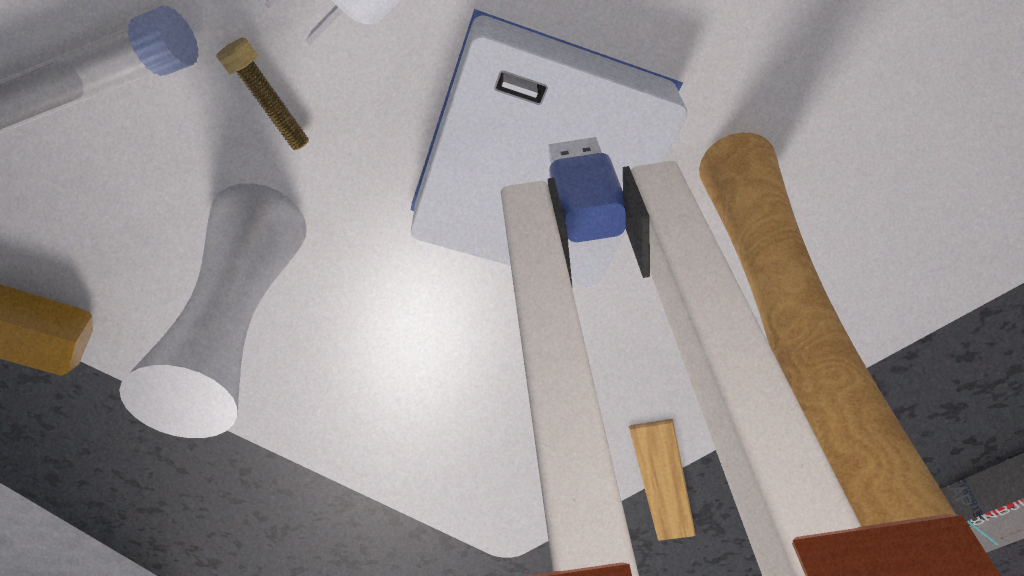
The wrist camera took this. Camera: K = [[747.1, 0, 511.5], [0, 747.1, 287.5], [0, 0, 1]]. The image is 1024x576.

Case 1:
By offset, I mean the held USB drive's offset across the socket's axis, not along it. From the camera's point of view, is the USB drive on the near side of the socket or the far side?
The far side.
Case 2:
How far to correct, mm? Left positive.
11.3 mm
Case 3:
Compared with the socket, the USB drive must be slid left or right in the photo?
Left
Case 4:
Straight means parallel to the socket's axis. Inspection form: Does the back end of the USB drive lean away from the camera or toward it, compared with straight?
The back end leans 2° away from the camera.
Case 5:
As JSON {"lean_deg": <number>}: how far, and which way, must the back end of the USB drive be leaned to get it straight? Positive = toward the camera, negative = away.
{"lean_deg": 2}
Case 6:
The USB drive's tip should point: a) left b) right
b
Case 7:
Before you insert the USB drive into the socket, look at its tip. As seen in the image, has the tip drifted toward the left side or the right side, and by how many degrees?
The left side, 4 degrees
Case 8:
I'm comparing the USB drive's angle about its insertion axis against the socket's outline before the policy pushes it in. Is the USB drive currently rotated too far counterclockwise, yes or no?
Yes.
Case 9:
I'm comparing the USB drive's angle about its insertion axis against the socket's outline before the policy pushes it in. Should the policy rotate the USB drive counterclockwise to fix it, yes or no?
No.
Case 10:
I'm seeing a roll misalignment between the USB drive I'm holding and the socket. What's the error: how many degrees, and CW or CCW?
27° CCW
